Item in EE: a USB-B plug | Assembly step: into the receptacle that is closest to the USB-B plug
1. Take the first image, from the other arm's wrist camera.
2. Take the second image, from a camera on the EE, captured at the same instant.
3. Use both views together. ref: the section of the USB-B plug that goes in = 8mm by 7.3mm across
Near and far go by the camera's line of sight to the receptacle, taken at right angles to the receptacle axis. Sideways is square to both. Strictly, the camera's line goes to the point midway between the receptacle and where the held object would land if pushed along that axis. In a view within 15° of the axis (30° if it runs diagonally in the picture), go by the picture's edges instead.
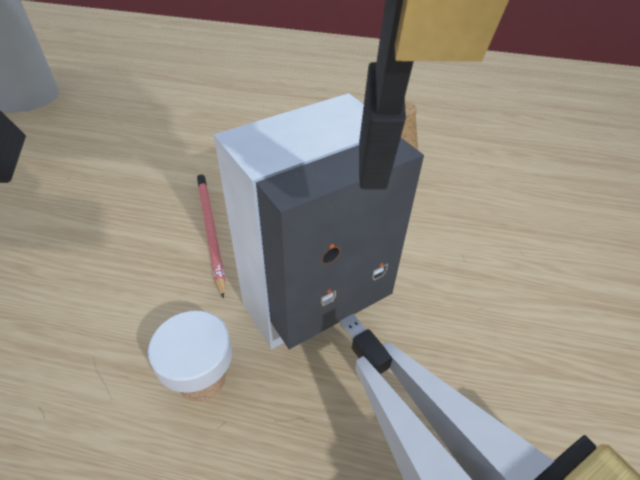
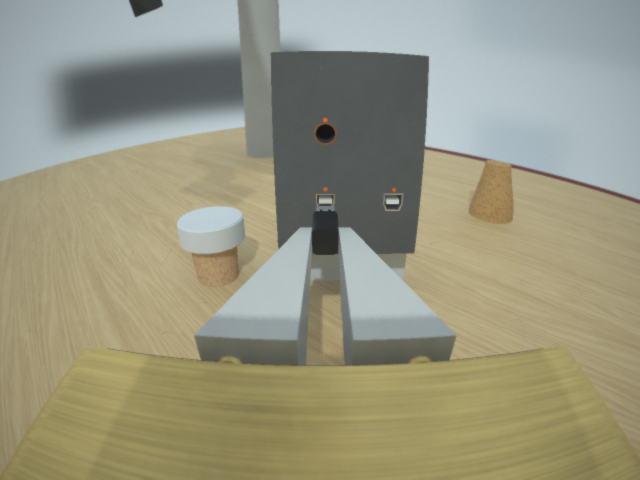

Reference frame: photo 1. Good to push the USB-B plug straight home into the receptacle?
Yes. It's lined up and straight, so slide it straight in.
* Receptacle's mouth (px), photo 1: [328, 298]
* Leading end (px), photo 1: [346, 320]
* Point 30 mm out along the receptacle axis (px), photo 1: [362, 341]
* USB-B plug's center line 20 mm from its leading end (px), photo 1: [370, 351]
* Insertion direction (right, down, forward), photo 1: [-0.54, -0.61, 0.58]
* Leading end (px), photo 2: [325, 213]
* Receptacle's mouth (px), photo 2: [325, 201]
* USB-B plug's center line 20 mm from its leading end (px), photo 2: [325, 231]
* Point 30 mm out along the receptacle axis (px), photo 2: [325, 225]
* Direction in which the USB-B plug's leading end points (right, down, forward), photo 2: [0.00, -0.41, 0.91]
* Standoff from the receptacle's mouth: 16 mm
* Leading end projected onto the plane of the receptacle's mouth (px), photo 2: [325, 201]
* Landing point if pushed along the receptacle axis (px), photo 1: [328, 298]
